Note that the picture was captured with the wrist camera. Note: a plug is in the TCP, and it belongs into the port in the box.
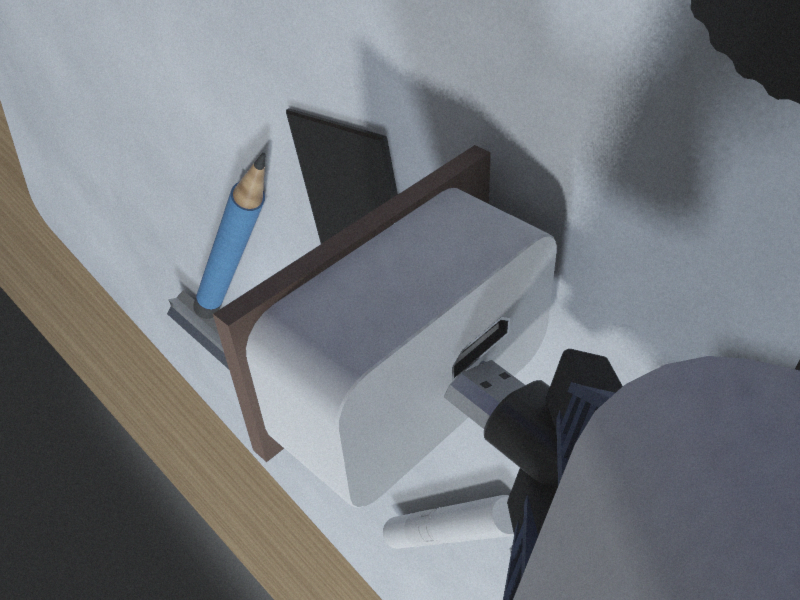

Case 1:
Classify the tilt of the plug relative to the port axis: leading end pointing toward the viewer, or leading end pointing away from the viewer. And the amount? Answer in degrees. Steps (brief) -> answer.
If it were straight, the plug would be seen about 65° from end-on
It's seen about 71° from end-on
Its back end leans 71 - 65 = 6° away from the viewer, so its leading end points toward the viewer
Answer: 6 degrees toward
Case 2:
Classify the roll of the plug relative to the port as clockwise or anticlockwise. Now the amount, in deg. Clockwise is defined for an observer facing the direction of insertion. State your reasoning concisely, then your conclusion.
Across its leading end, its midline runs from [465, 386] to [475, 365]
Matched to the port, that would run from [469, 383] to [472, 367]
So it's rolled about 27° clockwise
Answer: 27 degrees clockwise
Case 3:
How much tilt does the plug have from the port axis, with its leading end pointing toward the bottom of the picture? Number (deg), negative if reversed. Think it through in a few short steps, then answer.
Leading end at [470, 375]
10 mm back along its center line: [516, 411]
If it were straight, that would be at [517, 406]
The difference has a component of 4.3 px toward the bottom of the picture
At about 6.08 px/mm, that's 4.3 / 6.08 = 0.7 mm
Its back end leans asin(0.7 / 10) = 4° that way, so its leading end points toward the top of the picture
Answer: -4
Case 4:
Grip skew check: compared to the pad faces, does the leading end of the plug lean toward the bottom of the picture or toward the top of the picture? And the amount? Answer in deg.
8 degrees up
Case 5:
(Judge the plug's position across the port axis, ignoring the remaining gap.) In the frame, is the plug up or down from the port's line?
It's down from the line in the frame.
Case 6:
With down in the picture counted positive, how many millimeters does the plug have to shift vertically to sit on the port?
-5.5 mm
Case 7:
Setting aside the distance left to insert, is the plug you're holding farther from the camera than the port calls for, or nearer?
Nearer
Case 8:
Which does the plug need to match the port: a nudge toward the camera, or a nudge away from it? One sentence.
It needs a nudge away from the camera.
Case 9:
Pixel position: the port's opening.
[481, 345]
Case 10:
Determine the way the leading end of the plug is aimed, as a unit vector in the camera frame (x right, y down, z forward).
[-0.72, -0.54, 0.45]
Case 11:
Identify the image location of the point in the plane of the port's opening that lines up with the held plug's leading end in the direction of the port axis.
[463, 370]
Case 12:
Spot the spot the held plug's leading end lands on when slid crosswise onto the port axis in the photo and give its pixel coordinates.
[489, 349]
